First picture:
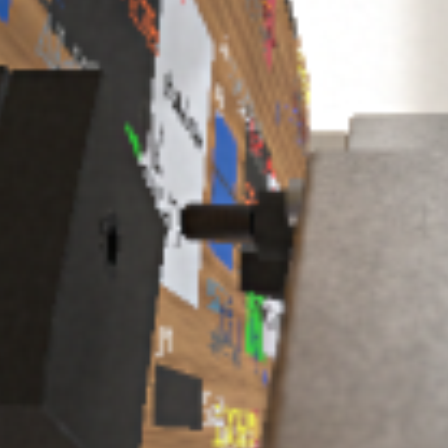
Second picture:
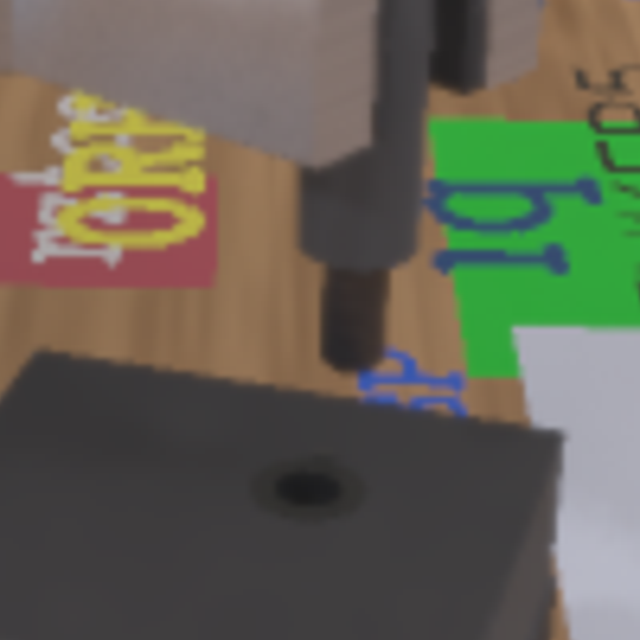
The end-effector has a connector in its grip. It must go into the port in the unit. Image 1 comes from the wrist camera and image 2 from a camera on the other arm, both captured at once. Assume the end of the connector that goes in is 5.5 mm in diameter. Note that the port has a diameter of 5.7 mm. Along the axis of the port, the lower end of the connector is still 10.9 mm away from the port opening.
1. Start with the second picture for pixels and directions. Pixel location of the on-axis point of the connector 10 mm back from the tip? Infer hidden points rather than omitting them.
(357, 254)
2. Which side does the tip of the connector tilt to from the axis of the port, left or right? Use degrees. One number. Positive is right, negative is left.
0
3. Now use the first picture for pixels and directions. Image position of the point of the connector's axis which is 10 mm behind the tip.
(252, 223)
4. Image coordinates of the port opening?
(112, 245)
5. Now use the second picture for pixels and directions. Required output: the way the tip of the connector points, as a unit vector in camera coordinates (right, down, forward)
[0.00, 0.88, 0.48]
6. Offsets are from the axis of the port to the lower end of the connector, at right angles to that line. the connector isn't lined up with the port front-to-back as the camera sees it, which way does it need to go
forward, toward the camera
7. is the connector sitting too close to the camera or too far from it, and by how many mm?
too far from the camera, 2 mm
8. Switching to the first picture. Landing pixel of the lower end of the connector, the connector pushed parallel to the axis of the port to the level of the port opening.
(110, 220)
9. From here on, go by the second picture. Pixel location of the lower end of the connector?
(351, 363)
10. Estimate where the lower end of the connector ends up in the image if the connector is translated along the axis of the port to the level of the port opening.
(346, 477)
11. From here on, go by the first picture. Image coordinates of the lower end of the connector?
(182, 222)
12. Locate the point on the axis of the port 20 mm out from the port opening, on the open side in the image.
(247, 249)
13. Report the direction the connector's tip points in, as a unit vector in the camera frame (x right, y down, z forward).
[-1.00, 0.00, -0.01]
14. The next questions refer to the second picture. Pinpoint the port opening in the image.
(307, 489)
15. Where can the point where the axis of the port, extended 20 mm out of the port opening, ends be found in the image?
(315, 273)
